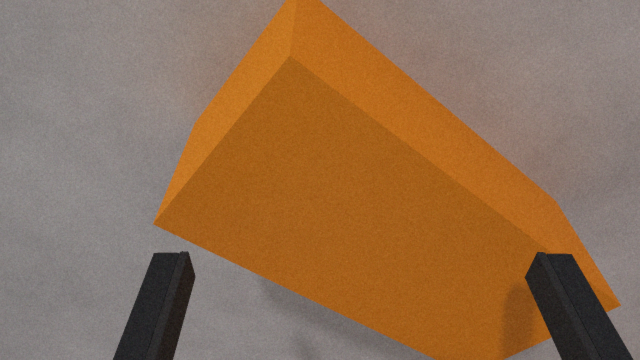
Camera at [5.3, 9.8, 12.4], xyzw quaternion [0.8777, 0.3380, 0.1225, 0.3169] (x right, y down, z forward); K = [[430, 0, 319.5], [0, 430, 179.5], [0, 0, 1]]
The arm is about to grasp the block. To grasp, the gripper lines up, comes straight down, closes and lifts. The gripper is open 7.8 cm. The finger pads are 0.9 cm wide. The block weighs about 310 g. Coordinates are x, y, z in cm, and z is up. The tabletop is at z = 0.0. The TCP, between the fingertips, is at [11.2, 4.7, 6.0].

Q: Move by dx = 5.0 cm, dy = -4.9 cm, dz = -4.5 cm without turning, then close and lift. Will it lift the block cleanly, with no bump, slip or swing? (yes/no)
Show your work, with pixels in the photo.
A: Open fingertips: [258, 285] and [446, 285]
Their height above the table: 1.4 cm
Way in: a finger hits the block at [470, 355].
Answer: no
